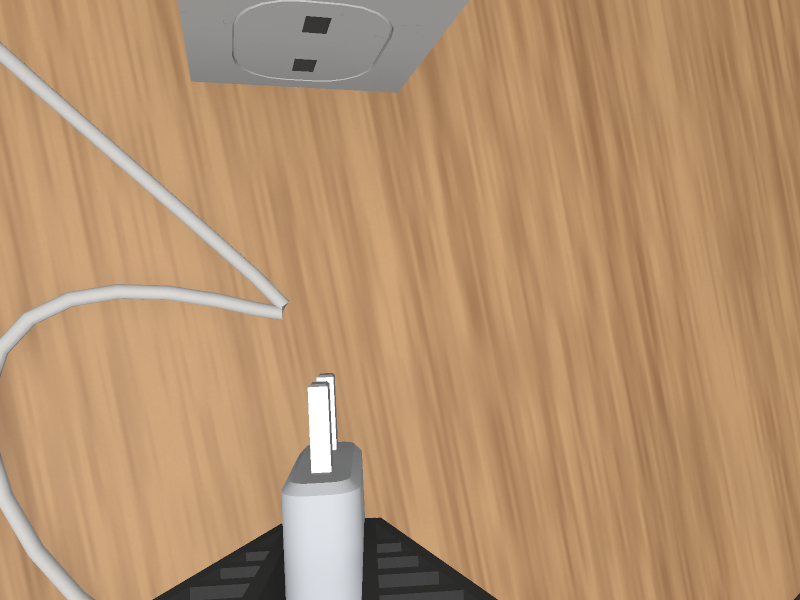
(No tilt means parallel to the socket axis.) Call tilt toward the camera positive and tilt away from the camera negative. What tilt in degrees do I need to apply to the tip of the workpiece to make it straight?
+1.6°
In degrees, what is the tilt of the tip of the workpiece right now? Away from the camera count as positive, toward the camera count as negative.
+1.6°
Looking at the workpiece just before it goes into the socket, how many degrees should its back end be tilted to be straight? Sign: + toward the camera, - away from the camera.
-1.6°
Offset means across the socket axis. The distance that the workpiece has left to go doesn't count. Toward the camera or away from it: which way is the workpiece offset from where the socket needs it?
Toward
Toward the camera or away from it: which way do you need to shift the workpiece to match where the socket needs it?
Away
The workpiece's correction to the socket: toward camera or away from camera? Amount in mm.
Away from camera, 1.2 mm.
